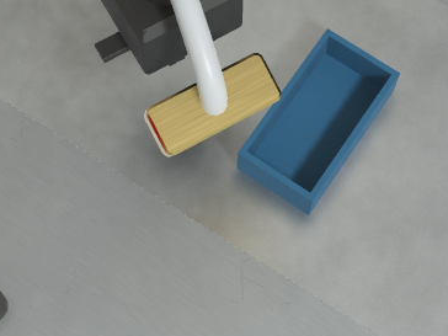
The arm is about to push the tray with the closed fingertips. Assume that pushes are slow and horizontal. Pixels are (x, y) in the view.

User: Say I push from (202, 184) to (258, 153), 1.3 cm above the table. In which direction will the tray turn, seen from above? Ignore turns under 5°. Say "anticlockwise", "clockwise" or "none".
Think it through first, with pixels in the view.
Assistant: In the view, it goes mostly right.
The center of mass is at (317, 122).
The push's line passes through the center of mass.
Pushing right, through the center of mass, slides it with almost no turn.
Answer: none
